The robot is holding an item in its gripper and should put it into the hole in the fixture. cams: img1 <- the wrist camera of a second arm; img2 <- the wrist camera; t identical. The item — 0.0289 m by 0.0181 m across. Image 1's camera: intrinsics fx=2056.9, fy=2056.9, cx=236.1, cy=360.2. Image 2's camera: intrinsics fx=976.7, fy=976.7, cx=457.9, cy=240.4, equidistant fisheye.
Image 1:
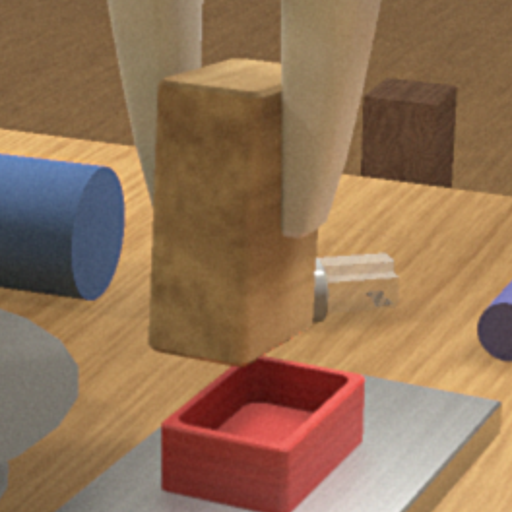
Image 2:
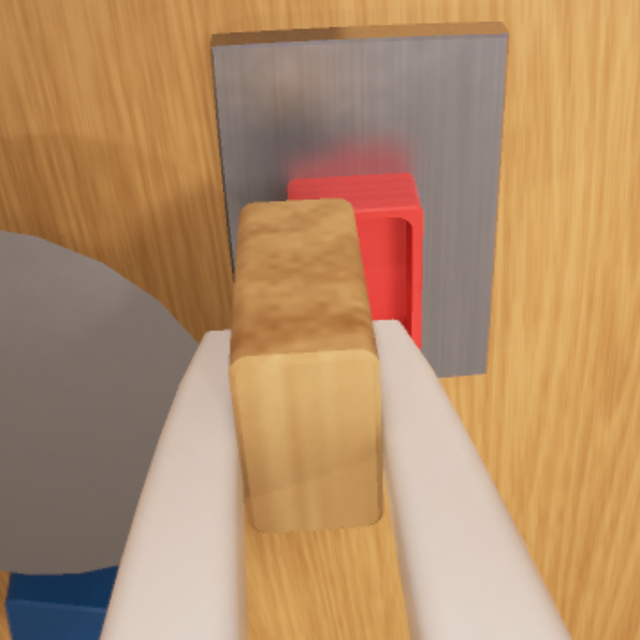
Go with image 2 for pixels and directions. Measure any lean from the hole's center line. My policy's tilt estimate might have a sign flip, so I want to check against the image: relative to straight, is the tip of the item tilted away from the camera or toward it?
The tip is tilted away from the camera.
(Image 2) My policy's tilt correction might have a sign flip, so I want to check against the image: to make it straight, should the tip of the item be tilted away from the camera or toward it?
The tip should be tilted toward the camera.
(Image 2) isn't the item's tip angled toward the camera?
no
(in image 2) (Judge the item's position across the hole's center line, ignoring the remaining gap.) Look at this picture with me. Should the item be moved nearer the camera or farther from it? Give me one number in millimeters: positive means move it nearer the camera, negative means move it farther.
-8 mm
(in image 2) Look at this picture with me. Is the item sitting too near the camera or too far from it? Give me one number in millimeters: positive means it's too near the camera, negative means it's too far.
+8 mm
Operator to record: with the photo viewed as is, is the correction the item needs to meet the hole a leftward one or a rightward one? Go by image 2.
Rightward
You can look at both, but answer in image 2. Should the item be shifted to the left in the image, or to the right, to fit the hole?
It should be shifted to the right.
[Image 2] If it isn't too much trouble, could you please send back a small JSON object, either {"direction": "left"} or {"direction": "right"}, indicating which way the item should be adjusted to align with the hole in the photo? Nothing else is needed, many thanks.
{"direction": "right"}
